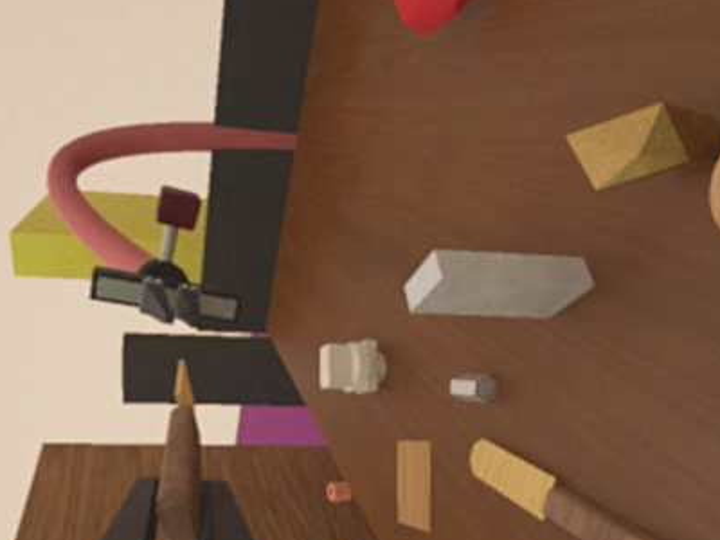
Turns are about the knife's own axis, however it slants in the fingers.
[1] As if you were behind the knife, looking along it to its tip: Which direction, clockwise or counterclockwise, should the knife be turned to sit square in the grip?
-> Clockwise

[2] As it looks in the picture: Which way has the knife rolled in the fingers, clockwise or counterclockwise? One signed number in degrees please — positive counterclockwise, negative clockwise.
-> +16.3

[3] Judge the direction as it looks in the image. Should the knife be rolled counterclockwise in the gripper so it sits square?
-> No

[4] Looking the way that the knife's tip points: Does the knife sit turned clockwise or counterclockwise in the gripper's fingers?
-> Counterclockwise
